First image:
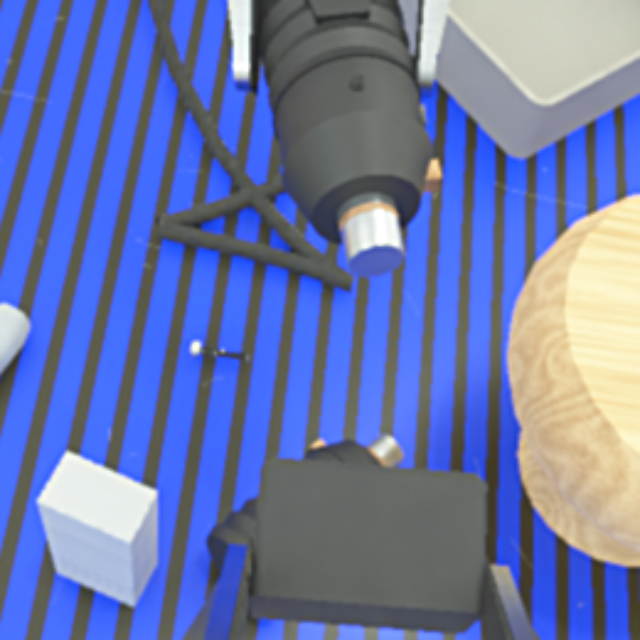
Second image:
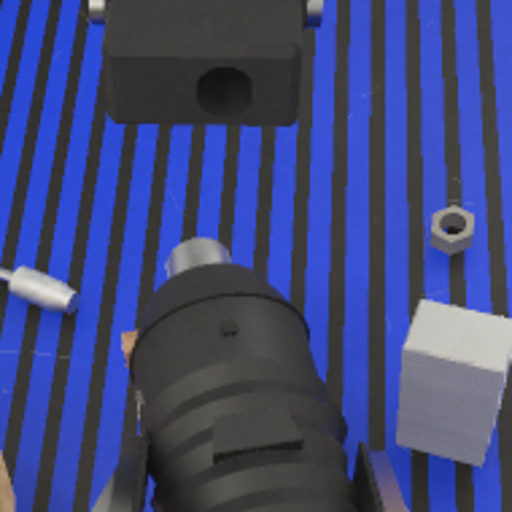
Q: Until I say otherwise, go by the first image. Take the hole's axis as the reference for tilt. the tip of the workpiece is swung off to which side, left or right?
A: right
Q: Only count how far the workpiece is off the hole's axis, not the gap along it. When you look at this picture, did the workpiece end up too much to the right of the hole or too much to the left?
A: right
